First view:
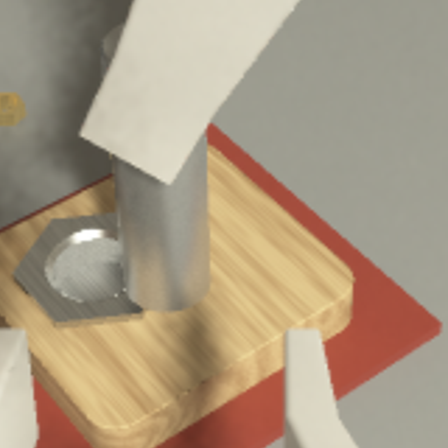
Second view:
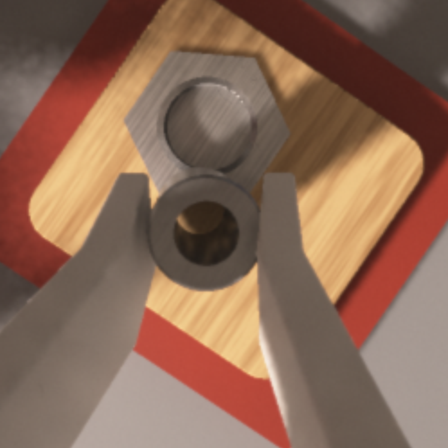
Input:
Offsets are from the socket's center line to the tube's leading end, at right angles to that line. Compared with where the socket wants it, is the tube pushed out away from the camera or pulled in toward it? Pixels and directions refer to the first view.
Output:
Pulled in

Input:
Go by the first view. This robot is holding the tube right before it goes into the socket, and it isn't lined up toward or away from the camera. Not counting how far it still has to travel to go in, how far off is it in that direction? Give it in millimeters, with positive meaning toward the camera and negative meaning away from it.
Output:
+11.0 mm

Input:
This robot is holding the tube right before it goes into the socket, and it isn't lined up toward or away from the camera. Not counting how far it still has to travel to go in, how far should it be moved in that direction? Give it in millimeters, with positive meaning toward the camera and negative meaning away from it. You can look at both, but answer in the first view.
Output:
-11.0 mm

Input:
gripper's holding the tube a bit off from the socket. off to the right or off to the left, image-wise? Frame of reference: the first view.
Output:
to the right

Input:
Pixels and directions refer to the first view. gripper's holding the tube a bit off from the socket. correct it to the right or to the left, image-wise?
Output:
to the left

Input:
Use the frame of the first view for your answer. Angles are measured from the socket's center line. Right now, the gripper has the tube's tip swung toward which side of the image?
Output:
Left

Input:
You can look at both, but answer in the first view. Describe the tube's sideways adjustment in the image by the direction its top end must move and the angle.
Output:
Left, 2.1°

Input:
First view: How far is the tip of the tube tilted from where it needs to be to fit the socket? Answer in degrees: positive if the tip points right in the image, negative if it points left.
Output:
-2.1°

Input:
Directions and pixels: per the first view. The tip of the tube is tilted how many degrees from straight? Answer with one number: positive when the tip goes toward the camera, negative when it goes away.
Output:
+4.0°
